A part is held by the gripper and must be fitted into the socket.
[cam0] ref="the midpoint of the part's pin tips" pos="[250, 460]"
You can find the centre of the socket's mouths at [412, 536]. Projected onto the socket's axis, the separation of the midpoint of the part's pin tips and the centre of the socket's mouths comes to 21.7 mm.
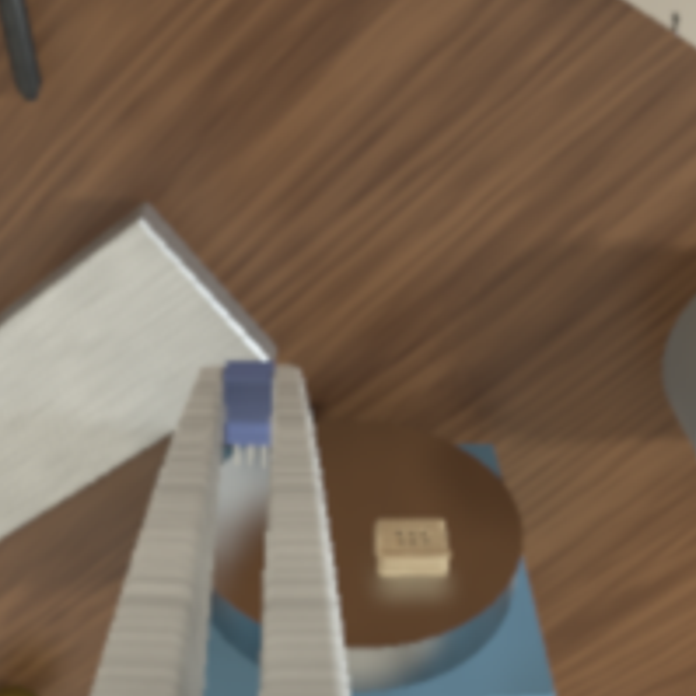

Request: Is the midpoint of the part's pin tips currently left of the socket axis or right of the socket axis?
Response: left
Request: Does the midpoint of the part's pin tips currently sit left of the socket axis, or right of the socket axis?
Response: left
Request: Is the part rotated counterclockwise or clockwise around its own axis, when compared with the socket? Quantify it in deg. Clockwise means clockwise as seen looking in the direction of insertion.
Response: Unclear from this view: probably between 26° clockwise and 16° counterclockwise. A closer look or another angle would help.
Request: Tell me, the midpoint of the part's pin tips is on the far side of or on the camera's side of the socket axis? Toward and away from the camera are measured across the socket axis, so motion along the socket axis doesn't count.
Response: camera's side
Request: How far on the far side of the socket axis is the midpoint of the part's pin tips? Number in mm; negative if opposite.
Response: -3.4
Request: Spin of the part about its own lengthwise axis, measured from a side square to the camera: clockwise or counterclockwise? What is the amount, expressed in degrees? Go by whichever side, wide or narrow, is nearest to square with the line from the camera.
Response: Can't tell exactly from this view: somewhere between 10° clockwise and 32° counterclockwise. A closer look or another angle would help.
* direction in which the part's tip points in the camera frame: [-0.01, 0.85, 0.53]
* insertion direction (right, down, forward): [0.00, 0.84, 0.55]
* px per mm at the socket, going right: 4.8
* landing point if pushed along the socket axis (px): [254, 543]
